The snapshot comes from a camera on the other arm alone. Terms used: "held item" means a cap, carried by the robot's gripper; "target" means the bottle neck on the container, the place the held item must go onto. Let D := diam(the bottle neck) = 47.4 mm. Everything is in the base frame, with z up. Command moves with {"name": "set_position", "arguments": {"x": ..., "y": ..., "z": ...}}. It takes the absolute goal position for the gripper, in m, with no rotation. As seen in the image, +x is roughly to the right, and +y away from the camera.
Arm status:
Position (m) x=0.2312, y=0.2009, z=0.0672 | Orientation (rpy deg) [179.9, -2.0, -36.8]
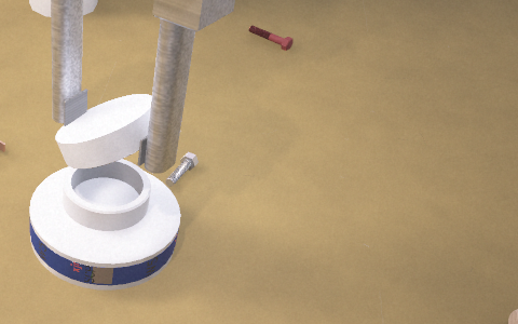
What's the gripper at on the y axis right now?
0.2009
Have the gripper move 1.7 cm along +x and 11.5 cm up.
{"name": "set_position", "arguments": {"x": 0.2482, "y": 0.2009, "z": 0.1822}}
